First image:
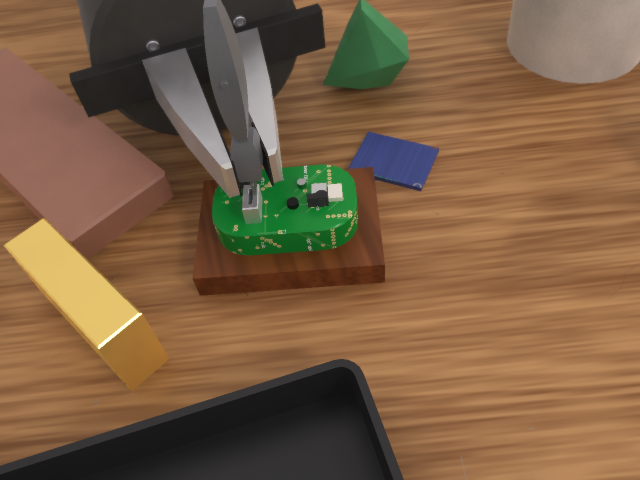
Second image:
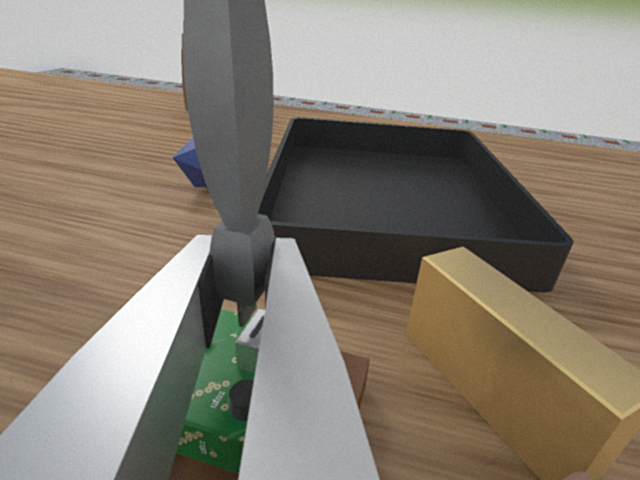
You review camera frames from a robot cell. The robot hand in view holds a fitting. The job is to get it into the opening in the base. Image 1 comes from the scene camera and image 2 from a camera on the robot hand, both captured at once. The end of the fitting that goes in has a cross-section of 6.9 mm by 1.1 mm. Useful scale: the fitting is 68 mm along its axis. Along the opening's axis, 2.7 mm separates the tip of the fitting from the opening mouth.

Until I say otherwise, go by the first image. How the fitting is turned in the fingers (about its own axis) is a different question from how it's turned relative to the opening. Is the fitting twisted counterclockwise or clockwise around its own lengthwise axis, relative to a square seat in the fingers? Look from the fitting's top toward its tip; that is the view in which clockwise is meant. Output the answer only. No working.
Clockwise

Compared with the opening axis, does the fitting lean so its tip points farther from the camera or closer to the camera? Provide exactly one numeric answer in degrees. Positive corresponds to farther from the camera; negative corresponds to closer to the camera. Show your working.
If it were straight, the fitting would be seen about 44° from end-on
It's seen about 46° from end-on
Its top leans 46 - 44 = 2° farther from the camera, so its tip points closer to the camera
=> -2
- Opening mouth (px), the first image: (250, 196)
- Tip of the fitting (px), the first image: (255, 188)
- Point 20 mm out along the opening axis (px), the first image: (239, 154)
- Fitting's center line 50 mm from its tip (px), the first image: (225, 62)
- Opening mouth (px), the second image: (258, 326)
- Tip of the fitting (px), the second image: (248, 316)
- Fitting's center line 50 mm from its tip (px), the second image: (231, 64)
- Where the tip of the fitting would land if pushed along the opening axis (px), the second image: (248, 326)
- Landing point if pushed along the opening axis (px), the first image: (256, 193)

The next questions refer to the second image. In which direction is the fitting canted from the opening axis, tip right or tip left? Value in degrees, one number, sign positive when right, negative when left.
1
